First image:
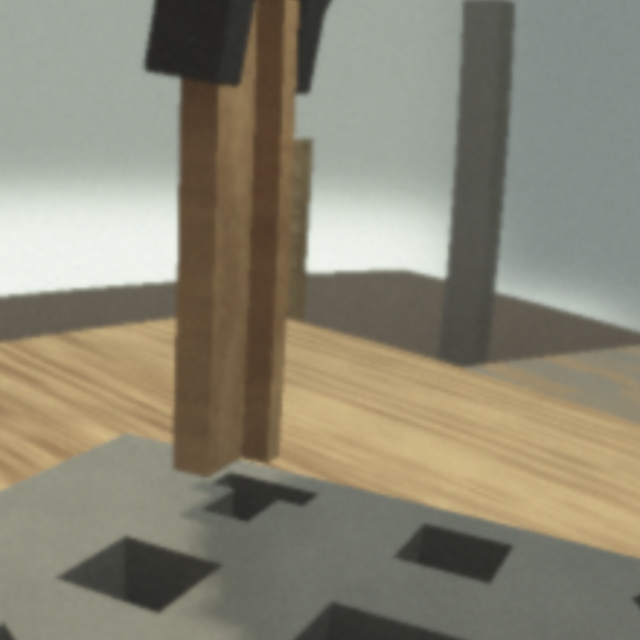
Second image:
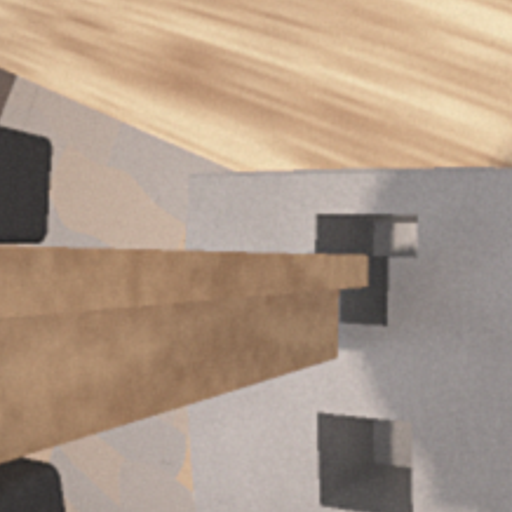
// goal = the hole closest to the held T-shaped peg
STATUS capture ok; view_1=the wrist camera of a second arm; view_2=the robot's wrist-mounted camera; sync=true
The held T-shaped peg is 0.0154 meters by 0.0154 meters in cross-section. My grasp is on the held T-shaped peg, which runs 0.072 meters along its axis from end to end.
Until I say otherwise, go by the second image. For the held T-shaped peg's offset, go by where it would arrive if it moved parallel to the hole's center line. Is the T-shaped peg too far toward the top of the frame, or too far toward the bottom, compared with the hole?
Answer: Too far toward the bottom
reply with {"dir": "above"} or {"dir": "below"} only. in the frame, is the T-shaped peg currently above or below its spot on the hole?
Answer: {"dir": "below"}
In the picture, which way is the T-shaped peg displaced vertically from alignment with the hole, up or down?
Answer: Down
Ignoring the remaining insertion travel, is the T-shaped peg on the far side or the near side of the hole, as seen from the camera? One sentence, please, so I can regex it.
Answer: It is on the far side.
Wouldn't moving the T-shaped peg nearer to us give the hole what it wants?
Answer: Yes
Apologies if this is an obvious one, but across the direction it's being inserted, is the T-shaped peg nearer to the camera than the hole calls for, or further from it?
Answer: further
